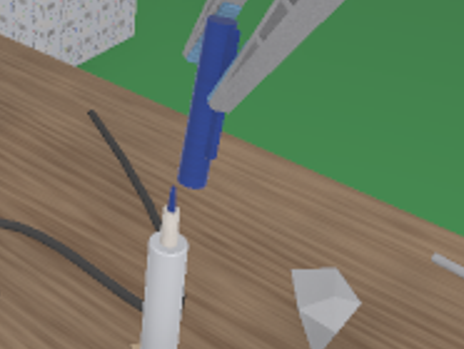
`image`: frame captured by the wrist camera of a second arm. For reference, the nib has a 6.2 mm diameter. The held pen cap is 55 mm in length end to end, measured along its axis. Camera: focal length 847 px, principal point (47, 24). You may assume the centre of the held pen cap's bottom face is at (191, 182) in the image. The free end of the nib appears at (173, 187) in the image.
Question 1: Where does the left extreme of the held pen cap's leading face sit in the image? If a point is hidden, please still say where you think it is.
(176, 179)
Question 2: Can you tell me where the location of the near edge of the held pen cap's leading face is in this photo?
(191, 189)
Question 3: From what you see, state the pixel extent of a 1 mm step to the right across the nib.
3.0
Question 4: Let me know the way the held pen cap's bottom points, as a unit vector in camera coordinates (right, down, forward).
[-0.12, 0.95, 0.29]
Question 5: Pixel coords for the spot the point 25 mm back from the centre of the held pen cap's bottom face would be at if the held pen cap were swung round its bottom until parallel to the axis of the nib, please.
(198, 116)
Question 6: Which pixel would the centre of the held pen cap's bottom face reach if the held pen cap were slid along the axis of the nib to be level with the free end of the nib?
(189, 203)
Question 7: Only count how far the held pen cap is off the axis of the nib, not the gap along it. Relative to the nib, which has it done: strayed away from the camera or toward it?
toward
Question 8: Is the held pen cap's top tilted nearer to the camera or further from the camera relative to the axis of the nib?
further
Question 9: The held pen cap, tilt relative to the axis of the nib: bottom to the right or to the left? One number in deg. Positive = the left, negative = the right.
4
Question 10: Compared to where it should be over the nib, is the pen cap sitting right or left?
right
